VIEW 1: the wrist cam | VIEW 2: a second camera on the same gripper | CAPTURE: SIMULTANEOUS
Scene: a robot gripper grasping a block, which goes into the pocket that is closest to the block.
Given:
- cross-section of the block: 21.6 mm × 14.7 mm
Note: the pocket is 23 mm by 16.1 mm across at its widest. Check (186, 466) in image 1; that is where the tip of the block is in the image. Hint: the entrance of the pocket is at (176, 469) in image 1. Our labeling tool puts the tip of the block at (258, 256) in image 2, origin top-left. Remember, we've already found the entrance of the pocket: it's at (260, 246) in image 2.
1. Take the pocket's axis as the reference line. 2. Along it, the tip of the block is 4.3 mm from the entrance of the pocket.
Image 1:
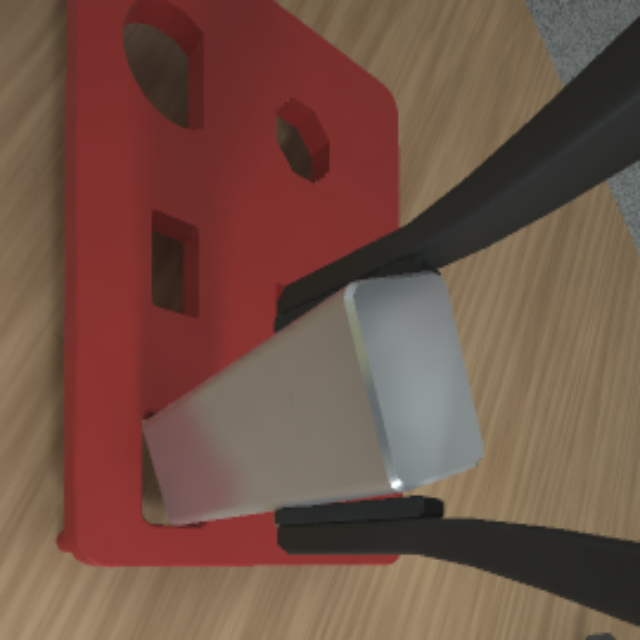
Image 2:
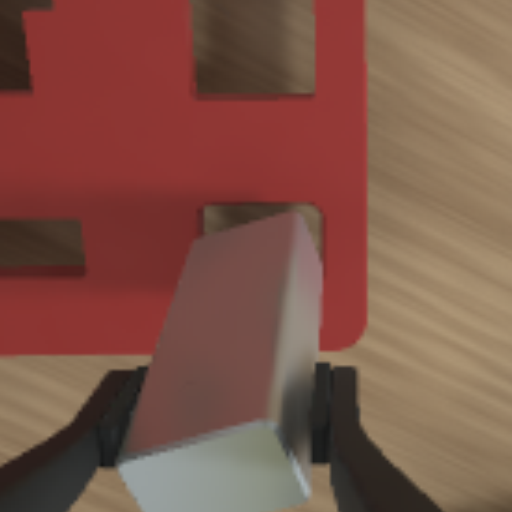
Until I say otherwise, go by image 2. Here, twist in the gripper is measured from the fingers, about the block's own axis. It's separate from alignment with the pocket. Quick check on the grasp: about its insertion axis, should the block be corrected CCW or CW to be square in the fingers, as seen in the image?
CW

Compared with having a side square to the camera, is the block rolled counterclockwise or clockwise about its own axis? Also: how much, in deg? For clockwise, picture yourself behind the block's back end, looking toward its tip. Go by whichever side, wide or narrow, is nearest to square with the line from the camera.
31 deg counterclockwise

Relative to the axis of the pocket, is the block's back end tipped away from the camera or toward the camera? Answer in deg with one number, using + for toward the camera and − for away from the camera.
-8

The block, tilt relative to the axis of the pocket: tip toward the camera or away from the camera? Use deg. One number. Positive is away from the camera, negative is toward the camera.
-8

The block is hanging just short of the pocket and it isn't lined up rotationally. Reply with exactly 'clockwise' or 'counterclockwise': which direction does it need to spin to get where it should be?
clockwise

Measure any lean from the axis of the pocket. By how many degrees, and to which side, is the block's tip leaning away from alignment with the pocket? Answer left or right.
2 degrees, left
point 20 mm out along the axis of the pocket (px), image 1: (240, 452)
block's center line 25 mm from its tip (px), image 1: (259, 439)
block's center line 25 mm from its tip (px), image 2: (241, 340)
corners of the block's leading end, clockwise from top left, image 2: (192, 241), (297, 210), (322, 271), (220, 300)
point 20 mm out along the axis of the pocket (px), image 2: (247, 291)
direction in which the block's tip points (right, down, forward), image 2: [-0.01, -0.45, 0.90]
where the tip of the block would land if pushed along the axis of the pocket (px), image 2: (260, 248)
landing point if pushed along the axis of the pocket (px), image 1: (175, 469)
